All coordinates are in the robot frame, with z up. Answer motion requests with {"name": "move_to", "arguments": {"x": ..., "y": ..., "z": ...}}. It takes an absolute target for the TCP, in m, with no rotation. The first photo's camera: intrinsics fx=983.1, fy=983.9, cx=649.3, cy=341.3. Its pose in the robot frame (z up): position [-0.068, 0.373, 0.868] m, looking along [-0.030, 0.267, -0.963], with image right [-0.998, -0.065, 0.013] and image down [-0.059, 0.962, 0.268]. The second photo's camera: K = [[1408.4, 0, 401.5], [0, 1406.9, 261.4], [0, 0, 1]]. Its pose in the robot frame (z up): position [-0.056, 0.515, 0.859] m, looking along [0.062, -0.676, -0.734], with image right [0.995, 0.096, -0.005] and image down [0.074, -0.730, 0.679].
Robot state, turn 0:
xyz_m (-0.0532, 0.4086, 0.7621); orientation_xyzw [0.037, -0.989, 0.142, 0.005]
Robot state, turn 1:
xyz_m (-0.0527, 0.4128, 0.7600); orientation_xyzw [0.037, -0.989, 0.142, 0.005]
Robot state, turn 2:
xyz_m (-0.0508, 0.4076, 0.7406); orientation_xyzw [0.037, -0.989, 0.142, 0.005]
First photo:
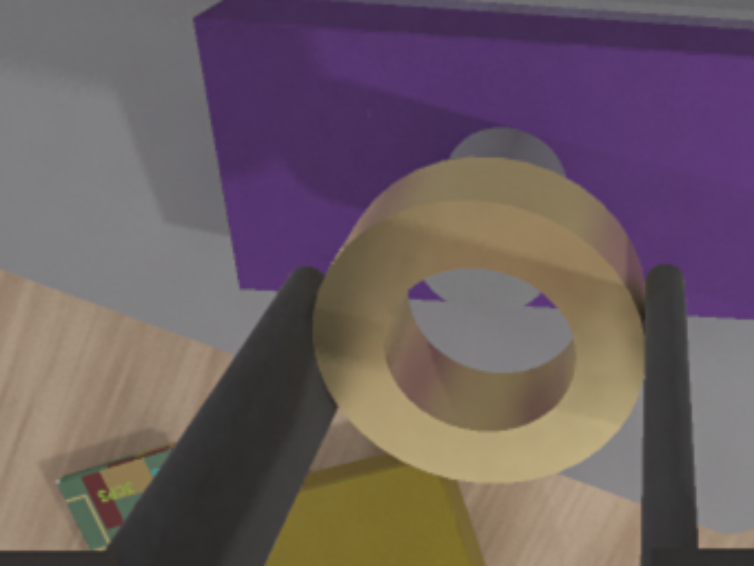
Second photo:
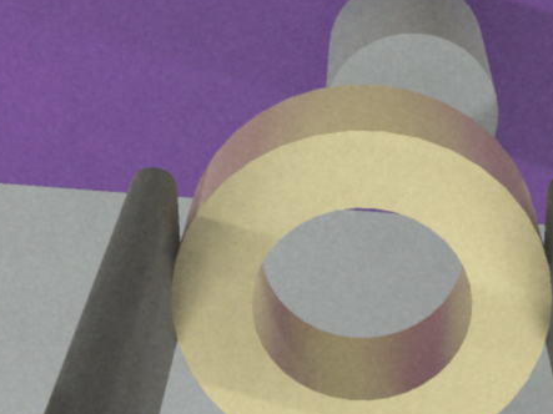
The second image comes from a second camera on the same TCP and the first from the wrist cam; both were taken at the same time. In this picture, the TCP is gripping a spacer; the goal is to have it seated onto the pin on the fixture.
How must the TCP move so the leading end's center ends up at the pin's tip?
{"name": "move_to", "arguments": {"x": -0.0450, "y": 0.4066, "z": 0.7129}}
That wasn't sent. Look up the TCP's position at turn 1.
(-0.0527, 0.4128, 0.7600)
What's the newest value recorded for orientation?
[0.037, -0.989, 0.142, 0.005]
